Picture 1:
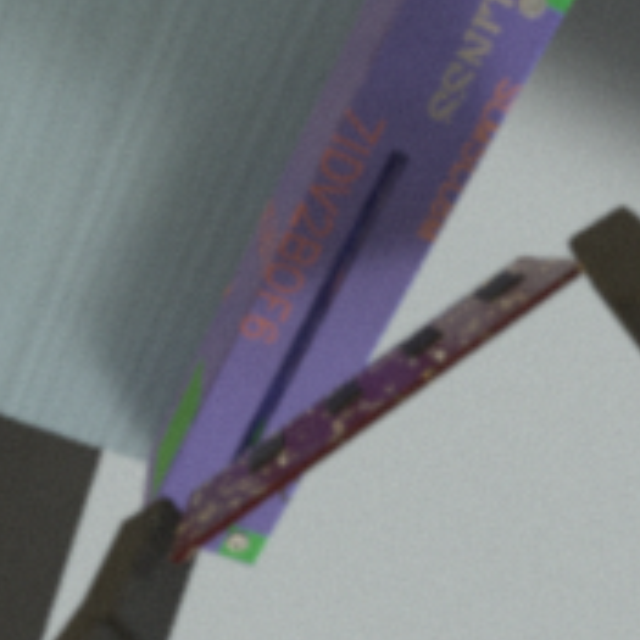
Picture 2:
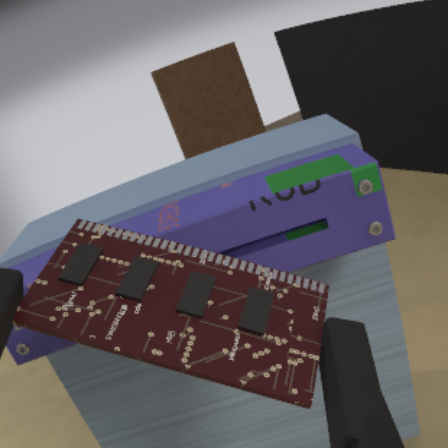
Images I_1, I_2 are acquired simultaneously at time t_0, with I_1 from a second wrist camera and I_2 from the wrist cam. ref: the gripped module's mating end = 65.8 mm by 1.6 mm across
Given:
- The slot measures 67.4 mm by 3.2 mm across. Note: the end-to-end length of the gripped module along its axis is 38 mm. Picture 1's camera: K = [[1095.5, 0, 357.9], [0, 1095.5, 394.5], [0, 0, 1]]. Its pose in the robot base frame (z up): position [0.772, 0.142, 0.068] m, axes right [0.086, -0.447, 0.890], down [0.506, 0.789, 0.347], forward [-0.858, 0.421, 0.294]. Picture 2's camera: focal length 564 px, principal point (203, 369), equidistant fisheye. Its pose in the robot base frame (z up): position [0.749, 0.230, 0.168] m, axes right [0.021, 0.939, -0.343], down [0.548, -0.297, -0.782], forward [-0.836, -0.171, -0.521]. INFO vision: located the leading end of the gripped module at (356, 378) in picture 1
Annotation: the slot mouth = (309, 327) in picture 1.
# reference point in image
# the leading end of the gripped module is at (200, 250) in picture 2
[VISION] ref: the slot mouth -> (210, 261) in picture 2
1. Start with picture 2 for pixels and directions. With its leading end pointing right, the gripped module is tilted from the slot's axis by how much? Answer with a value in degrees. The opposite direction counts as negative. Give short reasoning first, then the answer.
Leading end at (200, 250)
30 mm back along its center line: (165, 335)
If it were straight, that would be at (203, 304)
The difference has a component of 40.6 px left
At about 4.84 px/mm, that's 40.6 / 4.84 = 8.4 mm
Its rear end leans asin(8.4 / 30) = 16° that way, so its leading end points right
Answer: 16

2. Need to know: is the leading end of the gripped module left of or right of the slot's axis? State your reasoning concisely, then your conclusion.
Leading end at (200, 250), slot at (210, 261)
Gap along the axis ≈ 11.5 mm
Pushed straight in, it lands at (200, 235)
Its miss has a component of 8.2 px left
Scale that way ≈ 3.71 px/mm
Offset = 8.2 / 3.71 = 2.2 mm
Answer: Left

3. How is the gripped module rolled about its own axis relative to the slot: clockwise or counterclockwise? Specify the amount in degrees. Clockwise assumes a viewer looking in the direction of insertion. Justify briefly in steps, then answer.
Across its leading end, its midline runs from (82, 221) to (323, 285)
Matched to the slot, that would run from (97, 270) to (325, 231)
So it's rolled about 30° clockwise
Answer: Clockwise, 30 degrees

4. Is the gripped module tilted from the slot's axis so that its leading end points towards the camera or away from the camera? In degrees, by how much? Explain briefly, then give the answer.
Leading end at (200, 250)
30 mm back along its center line: (165, 335)
If it were straight, that would be at (203, 304)
The difference has a component of 33.8 px away from the camera
At about 4.27 px/mm, that's 33.8 / 4.27 = 7.9 mm
Its rear end leans asin(7.9 / 30) = 15° that way, so its leading end points towards the camera
Answer: Towards, 15 degrees

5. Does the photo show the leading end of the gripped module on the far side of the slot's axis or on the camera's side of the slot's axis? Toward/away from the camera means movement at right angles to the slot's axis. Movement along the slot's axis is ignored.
Camera's side

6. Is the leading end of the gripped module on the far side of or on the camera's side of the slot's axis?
Camera's side

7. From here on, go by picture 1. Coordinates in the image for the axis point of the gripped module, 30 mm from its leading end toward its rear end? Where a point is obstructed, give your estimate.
(373, 404)

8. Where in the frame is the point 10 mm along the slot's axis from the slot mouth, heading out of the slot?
(312, 355)

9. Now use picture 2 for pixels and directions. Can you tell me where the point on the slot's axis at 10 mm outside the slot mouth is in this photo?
(211, 275)

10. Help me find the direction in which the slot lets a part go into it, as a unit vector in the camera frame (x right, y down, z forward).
[-0.02, -0.55, 0.84]

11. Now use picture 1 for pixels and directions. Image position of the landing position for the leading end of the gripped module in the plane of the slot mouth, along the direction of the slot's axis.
(351, 345)
